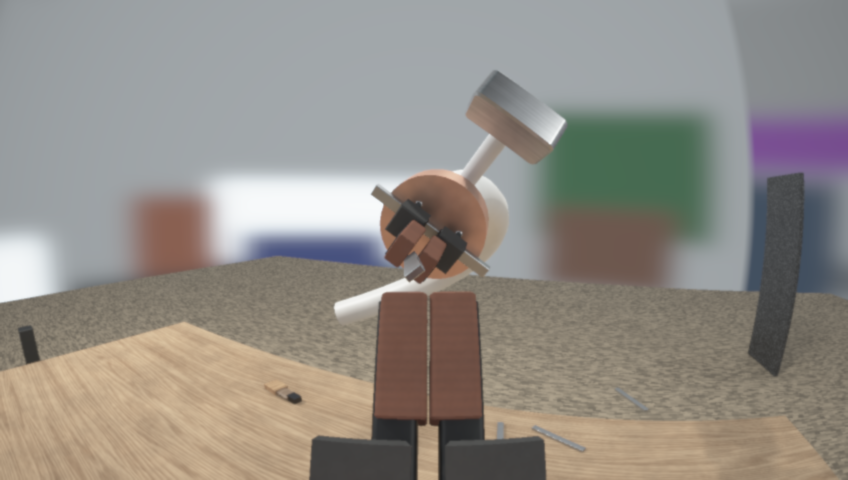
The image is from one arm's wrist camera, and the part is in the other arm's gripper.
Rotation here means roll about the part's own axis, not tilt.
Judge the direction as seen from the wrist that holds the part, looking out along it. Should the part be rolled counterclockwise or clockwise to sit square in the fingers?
clockwise

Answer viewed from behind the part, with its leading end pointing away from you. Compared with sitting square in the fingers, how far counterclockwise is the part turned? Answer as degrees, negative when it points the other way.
+16
